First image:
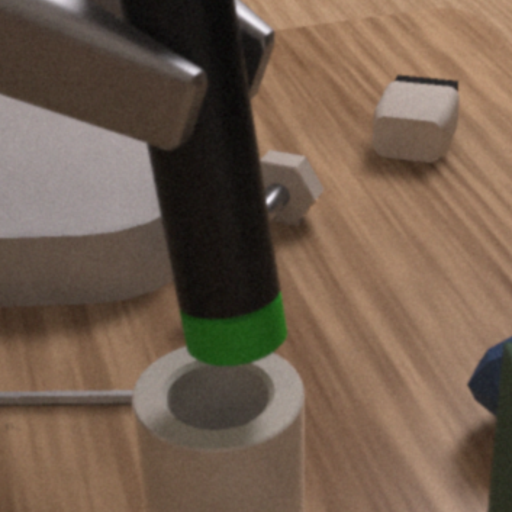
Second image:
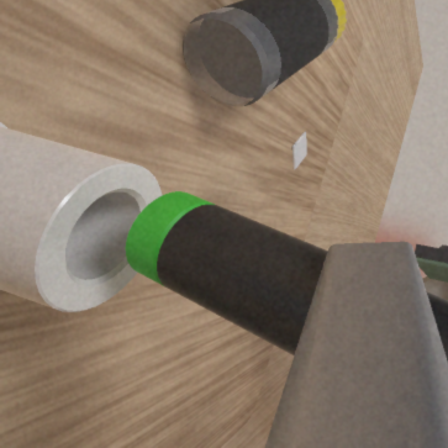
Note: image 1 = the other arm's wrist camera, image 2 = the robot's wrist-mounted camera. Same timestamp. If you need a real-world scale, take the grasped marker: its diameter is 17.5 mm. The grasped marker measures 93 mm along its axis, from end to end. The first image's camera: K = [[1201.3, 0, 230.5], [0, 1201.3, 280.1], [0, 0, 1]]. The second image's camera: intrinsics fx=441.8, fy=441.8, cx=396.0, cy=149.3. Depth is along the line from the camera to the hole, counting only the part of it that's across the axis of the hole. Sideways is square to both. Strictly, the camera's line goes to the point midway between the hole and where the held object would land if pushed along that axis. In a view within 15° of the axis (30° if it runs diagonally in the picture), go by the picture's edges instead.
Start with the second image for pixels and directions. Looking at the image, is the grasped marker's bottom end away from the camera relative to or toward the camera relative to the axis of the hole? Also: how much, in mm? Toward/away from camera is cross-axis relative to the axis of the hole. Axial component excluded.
0 mm

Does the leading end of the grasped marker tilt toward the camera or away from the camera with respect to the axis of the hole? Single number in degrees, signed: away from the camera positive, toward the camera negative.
+11

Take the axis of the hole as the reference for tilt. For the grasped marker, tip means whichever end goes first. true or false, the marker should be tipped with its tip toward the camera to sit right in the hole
true

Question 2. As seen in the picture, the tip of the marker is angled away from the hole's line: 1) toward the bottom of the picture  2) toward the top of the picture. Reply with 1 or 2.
2

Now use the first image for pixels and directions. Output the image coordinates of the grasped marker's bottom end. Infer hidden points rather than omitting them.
[237, 344]

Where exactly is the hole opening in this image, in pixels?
[217, 392]

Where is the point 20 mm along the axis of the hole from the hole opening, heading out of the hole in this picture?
[212, 299]

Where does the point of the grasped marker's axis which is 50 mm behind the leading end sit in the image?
[187, 60]

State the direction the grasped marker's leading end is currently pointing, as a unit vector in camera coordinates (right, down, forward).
[0.16, 0.90, 0.40]

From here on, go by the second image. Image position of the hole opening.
[110, 236]

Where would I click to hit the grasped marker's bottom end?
[163, 231]

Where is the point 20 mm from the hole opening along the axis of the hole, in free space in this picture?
[197, 263]

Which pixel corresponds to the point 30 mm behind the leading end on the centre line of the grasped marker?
[281, 286]

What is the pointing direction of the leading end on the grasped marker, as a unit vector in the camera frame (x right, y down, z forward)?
[-0.89, -0.26, 0.36]

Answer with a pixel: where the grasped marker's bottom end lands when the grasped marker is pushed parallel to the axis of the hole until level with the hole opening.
[120, 218]

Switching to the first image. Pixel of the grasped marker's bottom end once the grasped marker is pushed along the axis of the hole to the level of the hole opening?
[239, 390]

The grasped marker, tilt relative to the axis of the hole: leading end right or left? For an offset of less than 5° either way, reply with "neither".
right

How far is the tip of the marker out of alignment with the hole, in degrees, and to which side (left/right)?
7 degrees, right
